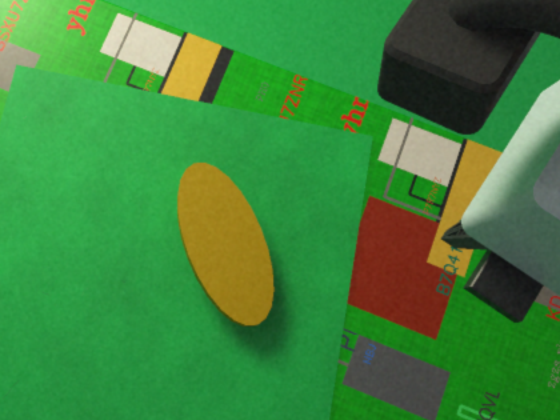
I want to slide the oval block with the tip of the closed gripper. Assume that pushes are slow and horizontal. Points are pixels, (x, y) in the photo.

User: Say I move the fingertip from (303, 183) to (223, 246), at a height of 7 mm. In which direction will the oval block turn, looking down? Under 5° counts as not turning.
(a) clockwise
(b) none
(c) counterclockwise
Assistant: b
